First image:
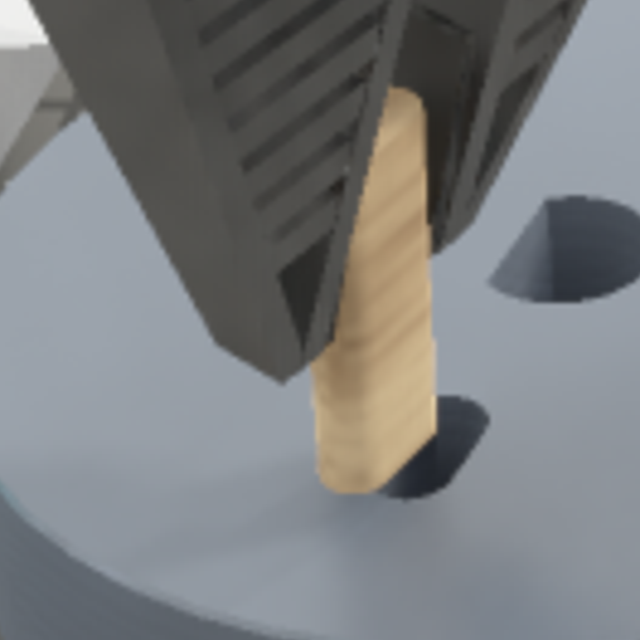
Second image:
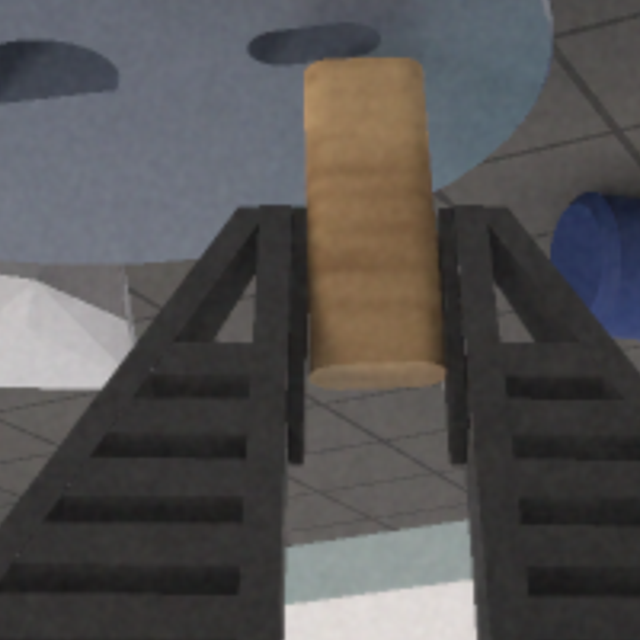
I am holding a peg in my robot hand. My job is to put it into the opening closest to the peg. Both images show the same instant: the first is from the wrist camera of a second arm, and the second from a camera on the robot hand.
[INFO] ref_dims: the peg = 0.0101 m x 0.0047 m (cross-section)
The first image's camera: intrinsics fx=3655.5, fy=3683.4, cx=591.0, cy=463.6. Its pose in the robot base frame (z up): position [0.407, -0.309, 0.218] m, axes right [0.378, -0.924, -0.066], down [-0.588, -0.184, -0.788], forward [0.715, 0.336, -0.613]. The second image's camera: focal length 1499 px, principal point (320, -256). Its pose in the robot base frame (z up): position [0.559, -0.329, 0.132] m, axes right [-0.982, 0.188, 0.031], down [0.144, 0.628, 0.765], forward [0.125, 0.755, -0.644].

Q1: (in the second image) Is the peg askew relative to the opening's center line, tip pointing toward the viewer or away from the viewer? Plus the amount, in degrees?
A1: Away, 3.8 deg
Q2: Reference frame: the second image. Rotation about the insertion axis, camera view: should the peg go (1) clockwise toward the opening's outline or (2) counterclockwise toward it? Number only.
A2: 2
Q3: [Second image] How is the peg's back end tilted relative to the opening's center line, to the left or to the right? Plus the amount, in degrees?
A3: Left, 0.3 deg
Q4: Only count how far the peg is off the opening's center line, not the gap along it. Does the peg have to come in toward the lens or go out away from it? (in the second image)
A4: in
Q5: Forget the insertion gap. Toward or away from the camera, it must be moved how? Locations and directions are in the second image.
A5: Toward the camera
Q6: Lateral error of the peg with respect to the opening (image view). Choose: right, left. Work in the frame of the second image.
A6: Right
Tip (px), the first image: (377, 448)
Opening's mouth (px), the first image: (427, 446)
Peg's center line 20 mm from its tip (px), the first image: (363, 199)
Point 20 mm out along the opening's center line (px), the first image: (398, 196)
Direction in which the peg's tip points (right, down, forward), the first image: [0.01, 0.77, 0.64]
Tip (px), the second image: (363, 73)
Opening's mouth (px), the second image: (313, 44)
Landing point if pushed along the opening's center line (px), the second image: (362, 48)
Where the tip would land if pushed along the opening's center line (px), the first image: (381, 477)
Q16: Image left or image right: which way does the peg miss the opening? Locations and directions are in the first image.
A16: Image left
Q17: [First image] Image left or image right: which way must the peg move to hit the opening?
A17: Image right
